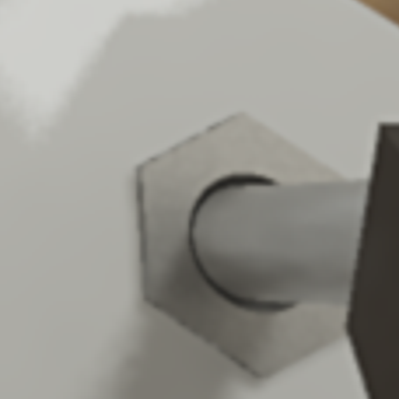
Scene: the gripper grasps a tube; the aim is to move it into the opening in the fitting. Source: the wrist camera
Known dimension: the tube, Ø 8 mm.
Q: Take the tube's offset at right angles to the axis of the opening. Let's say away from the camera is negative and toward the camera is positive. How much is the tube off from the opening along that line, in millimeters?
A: +0.7 mm
